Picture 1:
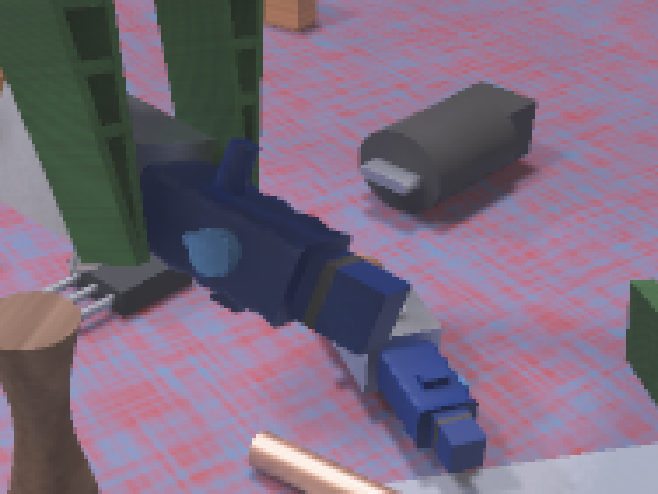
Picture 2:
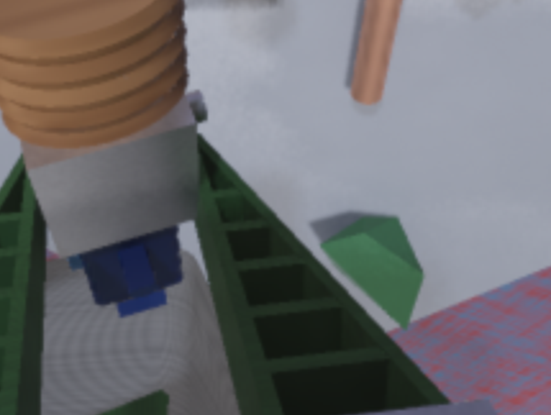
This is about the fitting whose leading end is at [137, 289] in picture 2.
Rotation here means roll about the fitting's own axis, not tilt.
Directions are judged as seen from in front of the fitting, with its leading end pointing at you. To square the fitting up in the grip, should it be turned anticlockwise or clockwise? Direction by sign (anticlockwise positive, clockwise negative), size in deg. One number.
10
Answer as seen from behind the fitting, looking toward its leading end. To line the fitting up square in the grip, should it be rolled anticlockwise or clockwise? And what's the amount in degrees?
10 deg clockwise
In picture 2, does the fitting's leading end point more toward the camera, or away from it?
away
